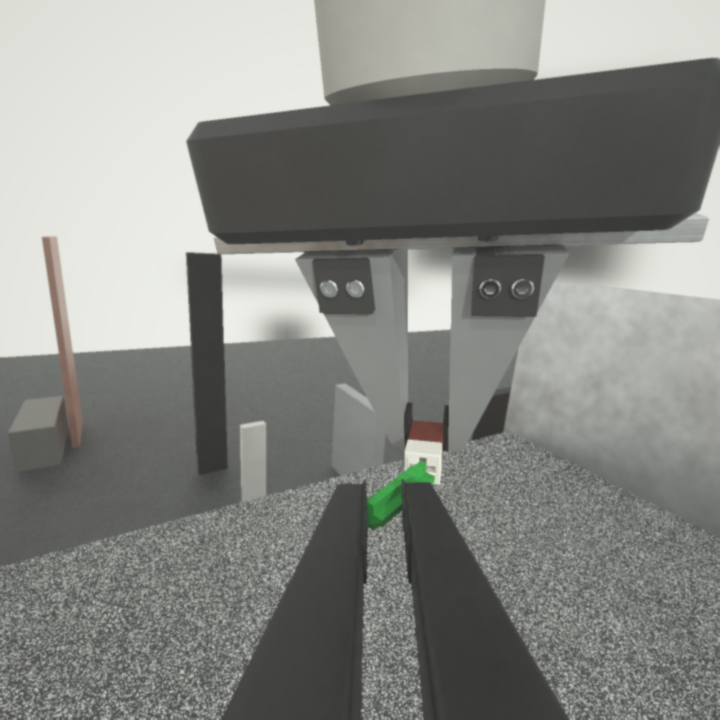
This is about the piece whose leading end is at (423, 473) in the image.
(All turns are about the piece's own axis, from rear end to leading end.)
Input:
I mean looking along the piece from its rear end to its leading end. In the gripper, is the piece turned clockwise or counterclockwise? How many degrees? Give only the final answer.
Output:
Clockwise, 1°
